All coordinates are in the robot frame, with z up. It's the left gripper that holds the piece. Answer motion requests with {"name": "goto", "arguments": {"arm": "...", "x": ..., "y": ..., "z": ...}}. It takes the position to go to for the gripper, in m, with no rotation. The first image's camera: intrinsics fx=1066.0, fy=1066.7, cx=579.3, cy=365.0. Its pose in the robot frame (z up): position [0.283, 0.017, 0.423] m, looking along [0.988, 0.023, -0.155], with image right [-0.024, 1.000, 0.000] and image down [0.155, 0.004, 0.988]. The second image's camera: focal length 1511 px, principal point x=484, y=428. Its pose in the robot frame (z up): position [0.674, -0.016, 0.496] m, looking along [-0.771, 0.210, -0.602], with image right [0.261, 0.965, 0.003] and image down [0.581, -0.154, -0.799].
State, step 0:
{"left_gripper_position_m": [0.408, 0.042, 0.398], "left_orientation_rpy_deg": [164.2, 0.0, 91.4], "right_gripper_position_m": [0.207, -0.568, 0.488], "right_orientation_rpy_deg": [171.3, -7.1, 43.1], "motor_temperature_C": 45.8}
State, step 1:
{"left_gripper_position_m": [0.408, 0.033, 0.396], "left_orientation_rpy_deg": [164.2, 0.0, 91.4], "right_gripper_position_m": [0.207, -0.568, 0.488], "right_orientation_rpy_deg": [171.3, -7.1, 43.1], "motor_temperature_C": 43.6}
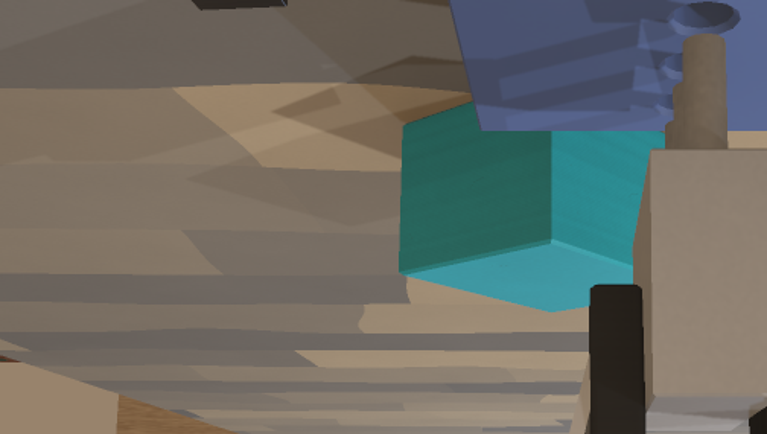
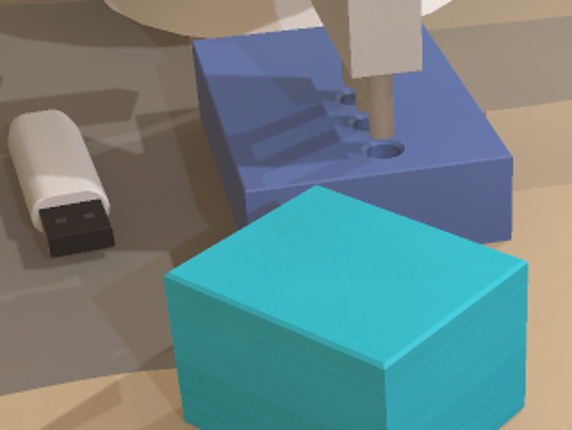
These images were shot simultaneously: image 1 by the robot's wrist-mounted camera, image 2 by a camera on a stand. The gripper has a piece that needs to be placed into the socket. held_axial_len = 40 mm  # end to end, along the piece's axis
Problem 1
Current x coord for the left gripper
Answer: 0.408 m
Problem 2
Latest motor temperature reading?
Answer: 43.6 C
